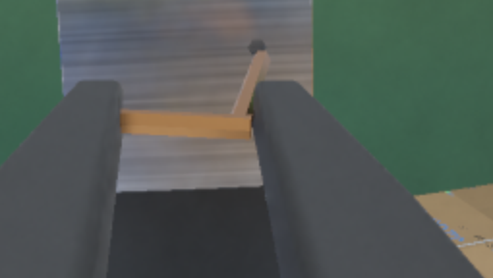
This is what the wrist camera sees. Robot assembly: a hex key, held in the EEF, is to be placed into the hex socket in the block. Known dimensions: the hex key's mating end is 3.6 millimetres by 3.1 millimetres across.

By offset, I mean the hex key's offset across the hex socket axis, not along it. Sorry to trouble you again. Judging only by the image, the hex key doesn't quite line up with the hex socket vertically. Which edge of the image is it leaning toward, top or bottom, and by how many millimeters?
Top, 0.8 mm

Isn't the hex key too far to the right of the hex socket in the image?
No

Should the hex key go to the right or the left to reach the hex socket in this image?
The right

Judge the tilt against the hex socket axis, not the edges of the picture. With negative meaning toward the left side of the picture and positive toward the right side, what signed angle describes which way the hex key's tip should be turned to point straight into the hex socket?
-9°

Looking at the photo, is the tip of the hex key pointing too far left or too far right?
It's pointing too far right.

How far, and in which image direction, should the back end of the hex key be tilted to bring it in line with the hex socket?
9° to the right
